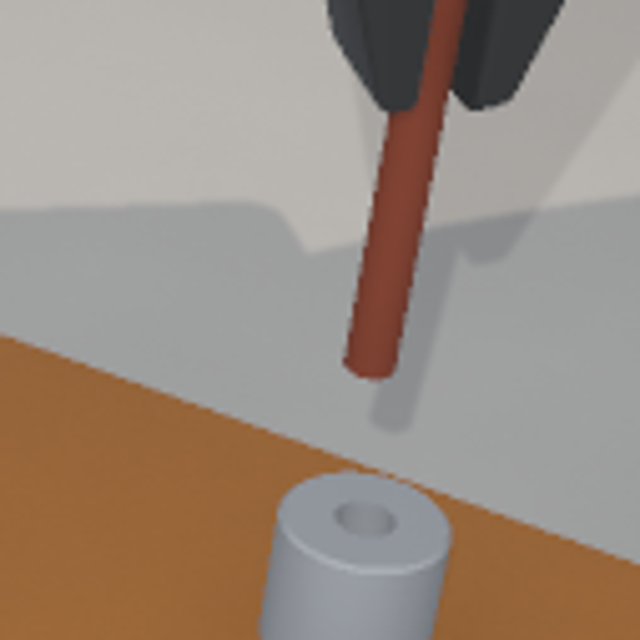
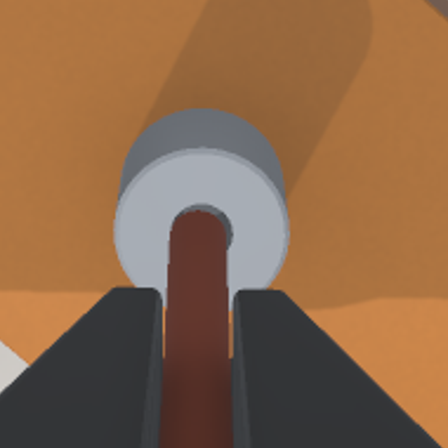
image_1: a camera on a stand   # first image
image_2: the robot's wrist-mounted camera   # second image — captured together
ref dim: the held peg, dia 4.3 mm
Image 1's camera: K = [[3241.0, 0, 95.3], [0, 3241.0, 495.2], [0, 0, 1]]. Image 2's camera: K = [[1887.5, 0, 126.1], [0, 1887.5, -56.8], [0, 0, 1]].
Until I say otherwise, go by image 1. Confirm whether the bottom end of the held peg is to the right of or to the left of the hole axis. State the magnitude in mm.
left, 1.9 mm

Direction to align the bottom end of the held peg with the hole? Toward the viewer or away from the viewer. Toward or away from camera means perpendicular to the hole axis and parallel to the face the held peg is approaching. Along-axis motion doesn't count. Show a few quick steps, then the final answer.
Image 1: tip at (369, 365), hole at (365, 519)
Image 2: tip at (197, 237), hole at (201, 233)
Let g be the gap along the axis, d the offset away from image 1's camera, and s the offset to the right in image 1
s ≈ -1.9 mm
In image 1 it looks 12.3 mm out along the axis: 0.83 g + 0.56 d = 12.3
In image 2 it looks 0.3 mm out along the axis: 0.33 g - 0.86 d + 0.38 s = 0.3
Solving: g = 12.4 mm, d = 3.6 mm
So: toward

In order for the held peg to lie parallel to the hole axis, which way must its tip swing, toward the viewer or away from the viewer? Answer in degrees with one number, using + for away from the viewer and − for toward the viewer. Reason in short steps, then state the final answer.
Tip at (369, 365)
30 mm back along its center line: (431, 33)
If it were straight, that would be at (429, 30)
The difference has a component of 2.9 px toward the viewer
At about 5.81 px/mm, that's 2.9 / 5.81 = 0.5 mm
Its back end leans asin(0.5 / 30) = 1° that way, so its tip points away from the viewer
So: -1

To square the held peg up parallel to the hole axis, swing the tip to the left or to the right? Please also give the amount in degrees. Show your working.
Tip at (369, 365)
30 mm back along its center line: (431, 33)
If it were straight, that would be at (429, 30)
The difference has a component of 3.1 px to the right
At about 13.32 px/mm, that's 3.1 / 13.32 = 0.2 mm
Its back end leans asin(0.2 / 30) = 0° that way
So: 0°
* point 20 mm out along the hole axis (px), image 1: (403, 311)
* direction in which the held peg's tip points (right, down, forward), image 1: [-0.11, 0.81, 0.58]
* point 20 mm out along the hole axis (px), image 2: (201, 328)
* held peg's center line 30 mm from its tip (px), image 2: (196, 417)
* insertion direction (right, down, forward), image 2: [0.04, -0.18, 0.98]
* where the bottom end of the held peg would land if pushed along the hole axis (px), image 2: (198, 185)
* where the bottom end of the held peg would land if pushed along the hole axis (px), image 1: (347, 491)
